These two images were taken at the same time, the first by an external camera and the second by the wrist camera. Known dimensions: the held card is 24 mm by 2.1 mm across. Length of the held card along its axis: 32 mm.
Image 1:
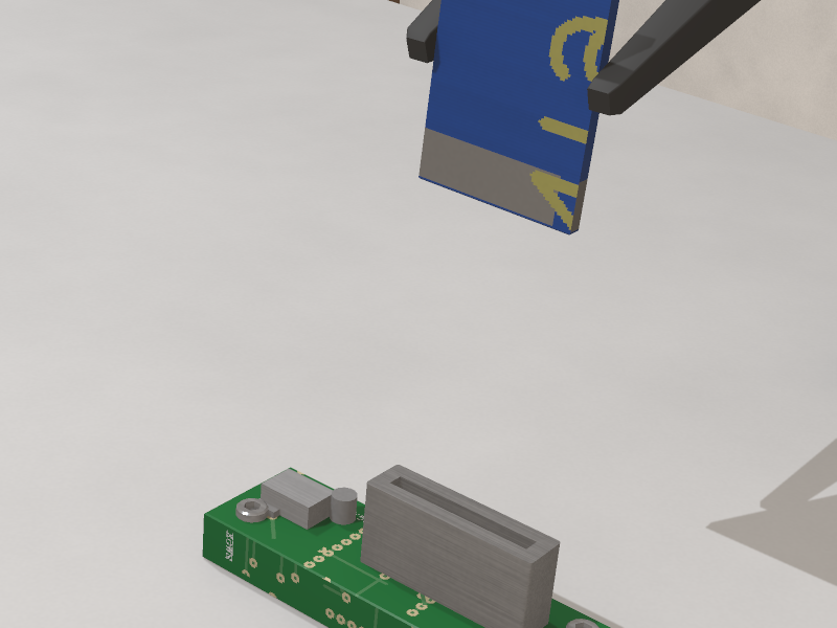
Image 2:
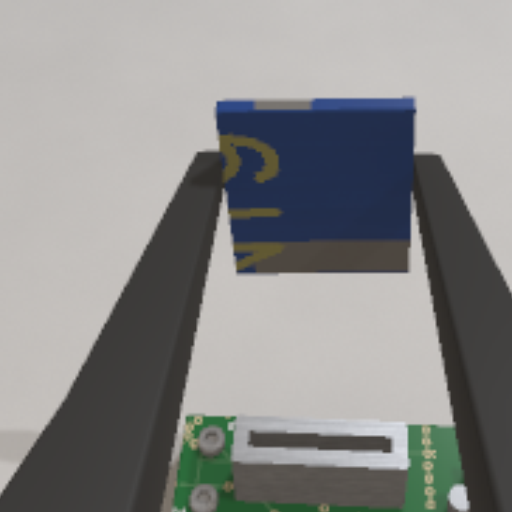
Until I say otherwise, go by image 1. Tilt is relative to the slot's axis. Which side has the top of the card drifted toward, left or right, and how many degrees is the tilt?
Right, 2.0°

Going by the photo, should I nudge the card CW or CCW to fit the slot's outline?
Nudge it 1.6° CW.

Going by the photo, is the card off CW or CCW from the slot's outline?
It's off 1.6° CCW.
